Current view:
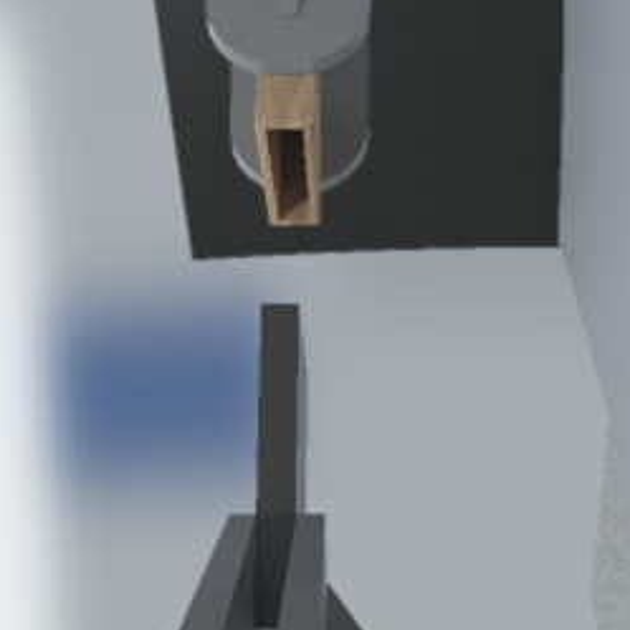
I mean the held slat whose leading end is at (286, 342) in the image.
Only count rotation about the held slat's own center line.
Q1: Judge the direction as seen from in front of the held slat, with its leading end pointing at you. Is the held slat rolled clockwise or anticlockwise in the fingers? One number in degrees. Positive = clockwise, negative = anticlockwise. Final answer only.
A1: 0
